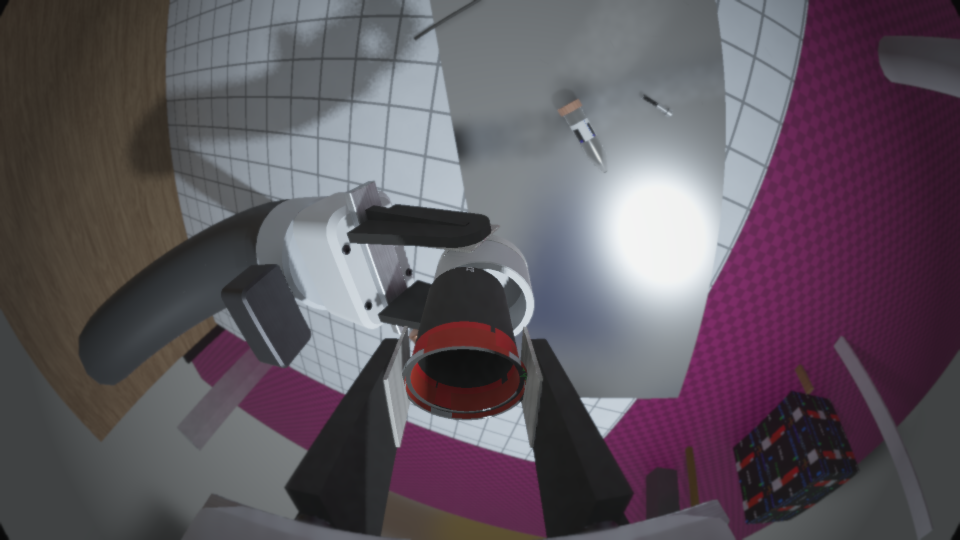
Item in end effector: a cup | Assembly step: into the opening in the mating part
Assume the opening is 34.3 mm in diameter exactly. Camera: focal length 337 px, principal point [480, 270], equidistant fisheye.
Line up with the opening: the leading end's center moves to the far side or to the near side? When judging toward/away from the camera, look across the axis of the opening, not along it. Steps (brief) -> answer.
Leading end at [466, 298], opening at [481, 307]
Gap along the axis ≈ 1.3 mm
Pushed straight in, it lands at [466, 296]
Its miss has a component of 9.9 px to the near side
Scale that way ≈ 2.16 px/mm
Offset = 9.9 / 2.16 = 4.6 mm
Answer: Far side

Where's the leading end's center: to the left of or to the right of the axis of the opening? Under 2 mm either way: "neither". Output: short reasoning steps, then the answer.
Leading end at [466, 298], opening at [481, 307]
Gap along the axis ≈ 1.3 mm
Pushed straight in, it lands at [466, 296]
Its miss has a component of 14.9 px left
Scale that way ≈ 2.68 px/mm
Offset = 14.9 / 2.68 = 5.6 mm
Answer: Left

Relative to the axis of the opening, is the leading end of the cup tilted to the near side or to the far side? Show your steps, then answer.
If it were straight, the cup would be seen about 36° from end-on
It's seen about 39° from end-on
Its tail end leans 39 - 36 = 3° to the far side, so its leading end points to the near side
Answer: Near side

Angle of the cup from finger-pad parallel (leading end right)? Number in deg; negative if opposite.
0

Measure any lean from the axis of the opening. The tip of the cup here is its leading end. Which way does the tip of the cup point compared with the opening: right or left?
Left

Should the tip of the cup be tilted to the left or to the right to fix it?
The tip should be tilted to the right.
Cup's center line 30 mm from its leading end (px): [465, 362]
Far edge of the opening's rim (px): [478, 340]
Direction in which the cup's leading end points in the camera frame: [-0.02, -0.57, 0.82]
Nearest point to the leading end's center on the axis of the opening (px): [481, 309]
